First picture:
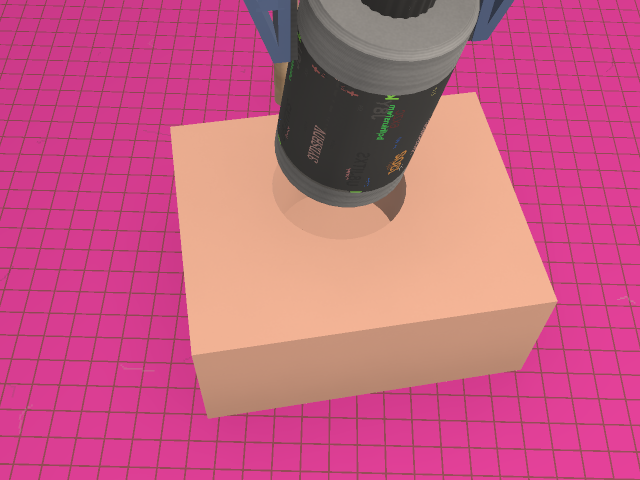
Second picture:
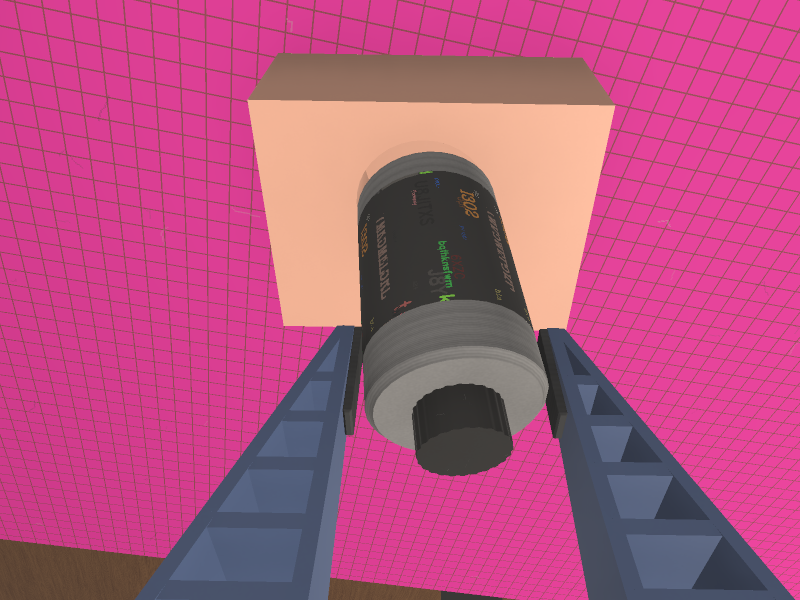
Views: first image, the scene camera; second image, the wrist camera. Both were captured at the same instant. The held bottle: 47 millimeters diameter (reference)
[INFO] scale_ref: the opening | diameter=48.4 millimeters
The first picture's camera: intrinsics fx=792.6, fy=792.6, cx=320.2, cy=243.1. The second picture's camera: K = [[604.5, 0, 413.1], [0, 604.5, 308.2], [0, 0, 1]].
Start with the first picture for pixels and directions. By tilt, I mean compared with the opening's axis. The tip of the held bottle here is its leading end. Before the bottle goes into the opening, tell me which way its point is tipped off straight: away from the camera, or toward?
Away
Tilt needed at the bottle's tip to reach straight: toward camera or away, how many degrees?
Toward, 8°
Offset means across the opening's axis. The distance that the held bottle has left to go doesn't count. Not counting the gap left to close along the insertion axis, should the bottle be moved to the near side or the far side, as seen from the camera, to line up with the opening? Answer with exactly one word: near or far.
near
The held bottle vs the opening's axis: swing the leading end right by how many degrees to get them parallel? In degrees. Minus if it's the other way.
+8
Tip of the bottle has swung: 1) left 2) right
1
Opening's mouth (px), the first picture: [339, 184]
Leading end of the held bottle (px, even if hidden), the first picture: [340, 151]
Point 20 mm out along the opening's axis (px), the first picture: [341, 147]
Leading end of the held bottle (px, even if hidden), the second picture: [425, 207]
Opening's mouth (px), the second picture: [423, 203]
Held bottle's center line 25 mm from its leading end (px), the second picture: [433, 257]
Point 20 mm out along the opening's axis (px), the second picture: [422, 232]
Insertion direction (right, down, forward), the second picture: [0.02, -0.62, 0.78]
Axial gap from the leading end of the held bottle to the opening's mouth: 12 mm
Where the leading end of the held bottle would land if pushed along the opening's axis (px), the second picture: [425, 191]
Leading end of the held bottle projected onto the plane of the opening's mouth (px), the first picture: [339, 172]
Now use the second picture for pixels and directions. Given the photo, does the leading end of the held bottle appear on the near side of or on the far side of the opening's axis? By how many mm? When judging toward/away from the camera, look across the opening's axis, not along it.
Near side, 5 mm
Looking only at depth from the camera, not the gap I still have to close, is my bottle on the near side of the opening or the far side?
It's on the near side.
